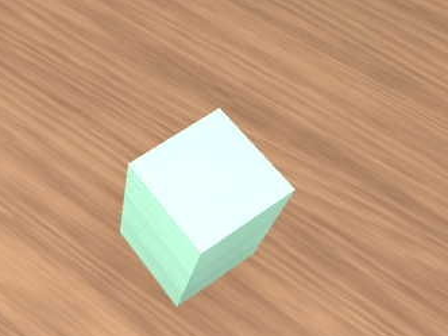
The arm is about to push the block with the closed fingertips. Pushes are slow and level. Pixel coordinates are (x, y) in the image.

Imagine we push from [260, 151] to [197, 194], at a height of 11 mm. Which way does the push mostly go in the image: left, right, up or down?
left

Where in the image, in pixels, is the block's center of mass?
[196, 213]

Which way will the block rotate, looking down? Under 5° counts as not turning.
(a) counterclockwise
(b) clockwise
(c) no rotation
a
